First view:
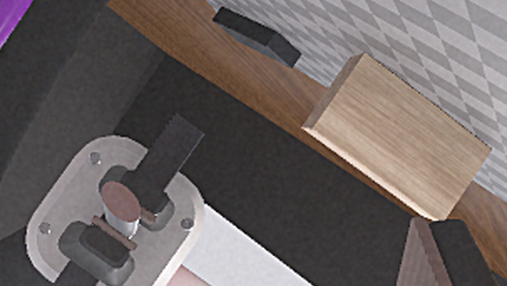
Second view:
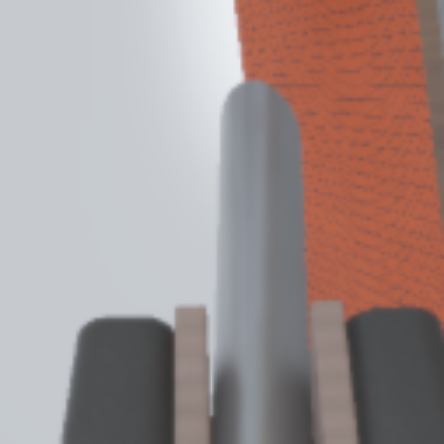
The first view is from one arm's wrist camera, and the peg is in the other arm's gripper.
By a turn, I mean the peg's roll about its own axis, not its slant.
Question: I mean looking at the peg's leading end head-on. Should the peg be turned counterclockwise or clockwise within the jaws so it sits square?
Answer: counterclockwise

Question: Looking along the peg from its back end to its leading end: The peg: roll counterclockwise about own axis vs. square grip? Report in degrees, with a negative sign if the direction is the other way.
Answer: 11.8

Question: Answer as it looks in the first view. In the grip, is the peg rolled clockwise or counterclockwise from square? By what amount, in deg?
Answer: 11.8° clockwise
